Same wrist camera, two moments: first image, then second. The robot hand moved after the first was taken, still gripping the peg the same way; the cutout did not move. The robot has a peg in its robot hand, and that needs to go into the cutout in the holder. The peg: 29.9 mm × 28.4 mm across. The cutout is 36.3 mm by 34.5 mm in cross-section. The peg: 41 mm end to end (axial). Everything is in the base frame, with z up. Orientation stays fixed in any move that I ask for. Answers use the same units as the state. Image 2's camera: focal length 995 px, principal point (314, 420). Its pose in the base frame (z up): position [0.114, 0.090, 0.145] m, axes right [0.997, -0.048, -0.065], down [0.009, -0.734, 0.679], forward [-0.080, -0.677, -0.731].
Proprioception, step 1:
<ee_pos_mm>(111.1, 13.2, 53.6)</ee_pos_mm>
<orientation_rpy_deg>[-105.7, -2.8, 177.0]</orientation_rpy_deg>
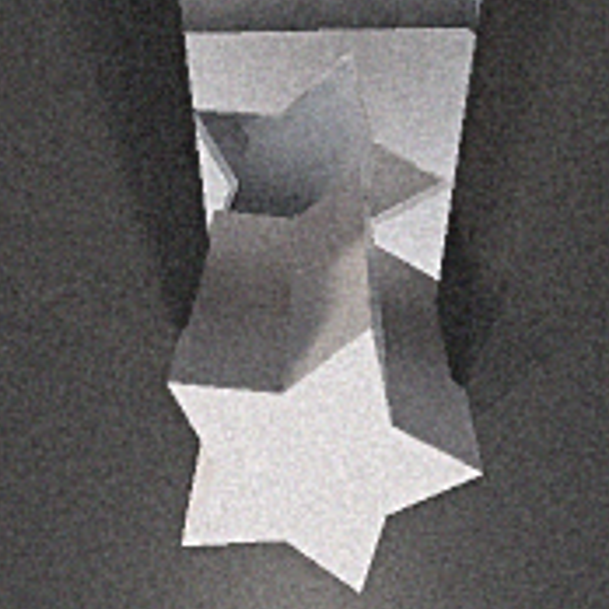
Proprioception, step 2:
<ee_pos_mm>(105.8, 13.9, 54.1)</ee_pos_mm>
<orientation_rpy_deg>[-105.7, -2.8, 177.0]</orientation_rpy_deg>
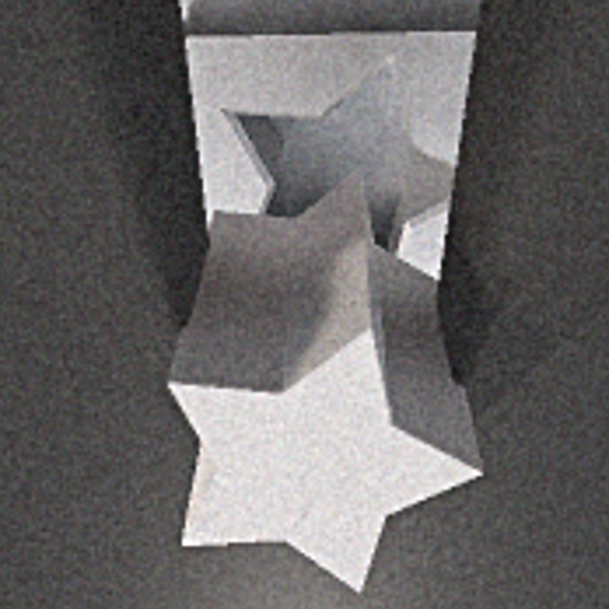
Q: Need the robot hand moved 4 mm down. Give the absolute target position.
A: (105.8, 13.9, 50.1)

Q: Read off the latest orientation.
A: [-105.7, -2.8, 177.0]
